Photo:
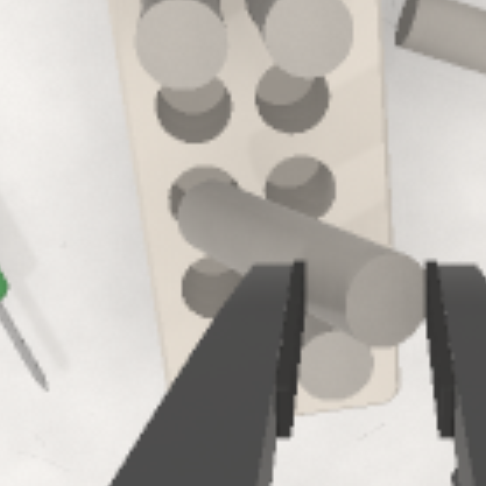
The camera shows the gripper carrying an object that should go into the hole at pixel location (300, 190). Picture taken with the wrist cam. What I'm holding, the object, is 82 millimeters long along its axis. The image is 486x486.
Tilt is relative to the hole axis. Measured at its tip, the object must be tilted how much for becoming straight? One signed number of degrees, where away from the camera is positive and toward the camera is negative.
-3°

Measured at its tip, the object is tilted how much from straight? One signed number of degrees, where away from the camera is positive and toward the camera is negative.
+3°

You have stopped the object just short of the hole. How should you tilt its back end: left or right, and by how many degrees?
Left, 22°

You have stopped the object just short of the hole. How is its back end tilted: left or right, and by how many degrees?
Right, 22°

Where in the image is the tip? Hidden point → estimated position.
(211, 215)

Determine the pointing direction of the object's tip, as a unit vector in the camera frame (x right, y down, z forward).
[-0.51, -0.22, 0.83]

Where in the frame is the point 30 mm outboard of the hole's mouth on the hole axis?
(314, 230)

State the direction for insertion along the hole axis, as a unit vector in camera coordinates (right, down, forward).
[-0.17, -0.37, 0.91]

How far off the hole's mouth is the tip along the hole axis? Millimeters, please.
Can't tell exactly at this size: roughly 7 to 34 mm. A closer look would help.

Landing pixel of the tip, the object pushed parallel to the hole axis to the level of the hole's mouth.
(209, 200)
